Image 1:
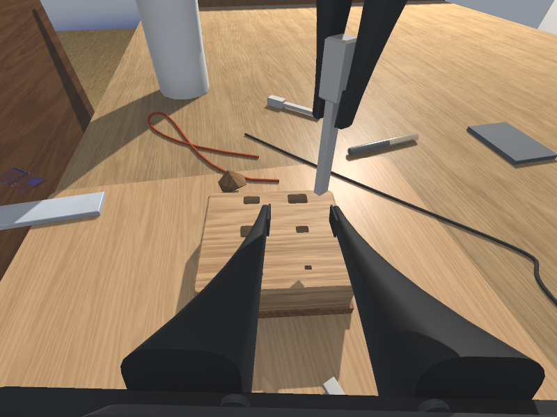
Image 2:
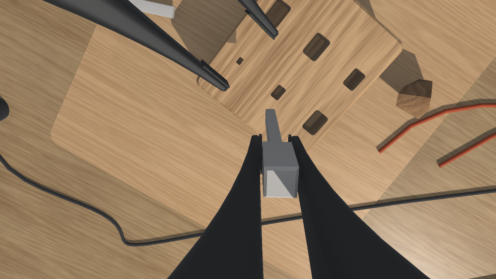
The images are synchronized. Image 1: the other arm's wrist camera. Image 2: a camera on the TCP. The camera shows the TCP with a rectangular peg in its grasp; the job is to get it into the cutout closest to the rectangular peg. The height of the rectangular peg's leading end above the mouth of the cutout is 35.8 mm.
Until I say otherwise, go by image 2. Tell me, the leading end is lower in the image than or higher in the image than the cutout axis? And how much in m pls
lower, 0.0074 m
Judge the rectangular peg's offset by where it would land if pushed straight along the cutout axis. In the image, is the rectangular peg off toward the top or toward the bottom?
Bottom
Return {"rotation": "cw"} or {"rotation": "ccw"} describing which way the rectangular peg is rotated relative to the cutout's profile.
{"rotation": "ccw"}
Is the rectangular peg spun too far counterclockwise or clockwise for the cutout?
Counterclockwise
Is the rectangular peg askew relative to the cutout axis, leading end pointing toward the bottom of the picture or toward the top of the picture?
up
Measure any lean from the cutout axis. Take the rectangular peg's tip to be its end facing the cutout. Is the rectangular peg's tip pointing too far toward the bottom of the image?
No
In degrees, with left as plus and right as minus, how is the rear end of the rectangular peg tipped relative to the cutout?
-2°
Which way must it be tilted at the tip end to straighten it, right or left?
right
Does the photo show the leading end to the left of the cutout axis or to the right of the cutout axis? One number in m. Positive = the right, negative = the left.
-0.0053
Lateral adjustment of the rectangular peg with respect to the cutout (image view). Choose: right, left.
Right
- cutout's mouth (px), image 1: [302, 229]
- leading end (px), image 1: [320, 191]
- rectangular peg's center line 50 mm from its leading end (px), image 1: [332, 115]
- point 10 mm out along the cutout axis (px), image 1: [303, 220]
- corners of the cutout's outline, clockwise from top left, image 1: [295, 226], [307, 225], [309, 232], [296, 232]
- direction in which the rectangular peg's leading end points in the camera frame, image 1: [-0.01, 0.73, 0.68]
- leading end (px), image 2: [270, 115]
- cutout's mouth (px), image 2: [278, 92]
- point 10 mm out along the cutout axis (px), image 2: [278, 95]
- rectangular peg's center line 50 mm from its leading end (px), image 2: [275, 146]
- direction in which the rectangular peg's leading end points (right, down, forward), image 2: [0.02, -0.32, 0.95]
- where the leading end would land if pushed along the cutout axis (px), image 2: [269, 103]
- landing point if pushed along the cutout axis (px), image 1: [314, 228]
